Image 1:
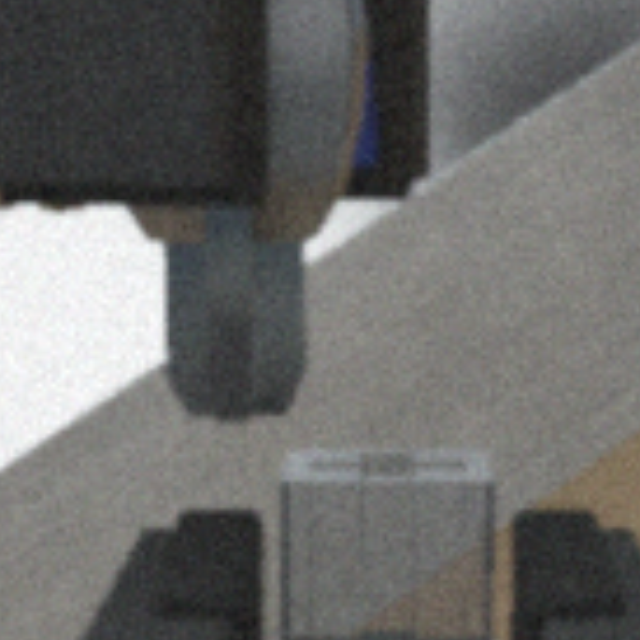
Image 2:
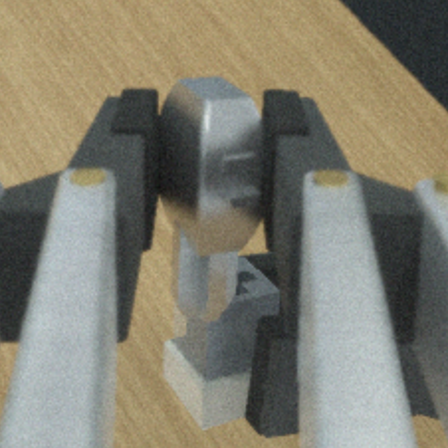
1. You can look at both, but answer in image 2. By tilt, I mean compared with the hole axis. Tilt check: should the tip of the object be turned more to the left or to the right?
right
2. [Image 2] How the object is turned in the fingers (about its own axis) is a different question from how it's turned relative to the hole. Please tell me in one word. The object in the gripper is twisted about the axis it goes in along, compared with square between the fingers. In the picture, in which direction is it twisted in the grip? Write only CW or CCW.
CCW
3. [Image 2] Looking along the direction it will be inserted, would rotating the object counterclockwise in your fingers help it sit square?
No
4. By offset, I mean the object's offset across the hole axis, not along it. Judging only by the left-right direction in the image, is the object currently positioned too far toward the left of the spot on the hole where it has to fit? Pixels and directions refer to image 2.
Yes
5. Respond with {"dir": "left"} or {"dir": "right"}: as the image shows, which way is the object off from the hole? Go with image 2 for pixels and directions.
{"dir": "left"}
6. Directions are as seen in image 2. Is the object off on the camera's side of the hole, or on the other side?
the camera's side
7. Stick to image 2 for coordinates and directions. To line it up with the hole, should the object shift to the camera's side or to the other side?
the other side
